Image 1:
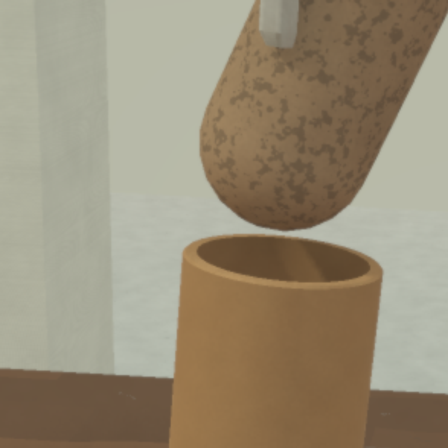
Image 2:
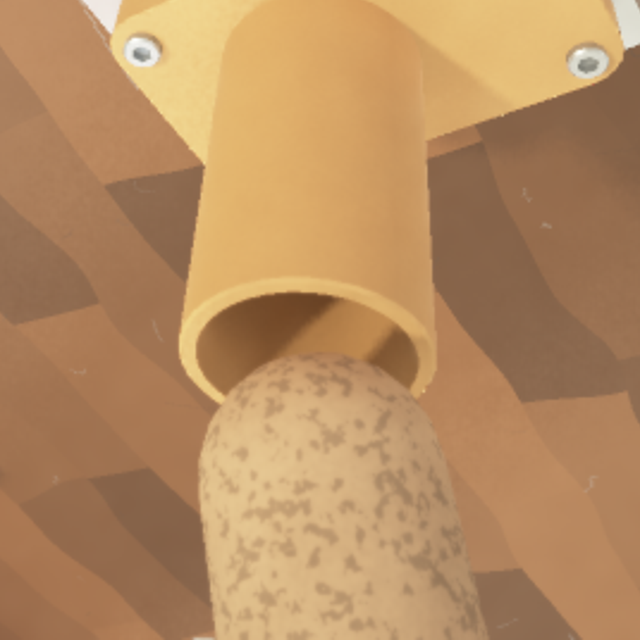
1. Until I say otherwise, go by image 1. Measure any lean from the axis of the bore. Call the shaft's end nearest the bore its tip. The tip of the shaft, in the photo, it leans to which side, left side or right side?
left
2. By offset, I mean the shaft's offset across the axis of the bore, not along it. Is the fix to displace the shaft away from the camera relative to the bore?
No
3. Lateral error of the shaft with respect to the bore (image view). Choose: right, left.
Left
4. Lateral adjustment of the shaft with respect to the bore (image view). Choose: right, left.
Right
